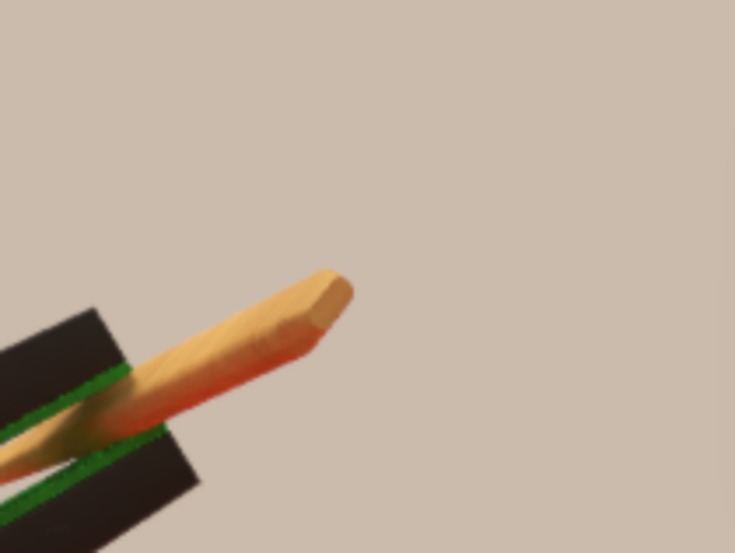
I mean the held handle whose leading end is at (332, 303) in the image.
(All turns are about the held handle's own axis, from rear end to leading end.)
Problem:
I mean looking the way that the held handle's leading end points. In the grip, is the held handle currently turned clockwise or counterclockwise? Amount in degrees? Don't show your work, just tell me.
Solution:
clockwise, 15°
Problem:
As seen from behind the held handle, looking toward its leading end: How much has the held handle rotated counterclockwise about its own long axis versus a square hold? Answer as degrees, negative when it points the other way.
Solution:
-15
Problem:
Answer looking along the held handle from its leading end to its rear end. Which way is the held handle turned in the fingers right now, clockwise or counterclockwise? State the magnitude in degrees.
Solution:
counterclockwise, 15°
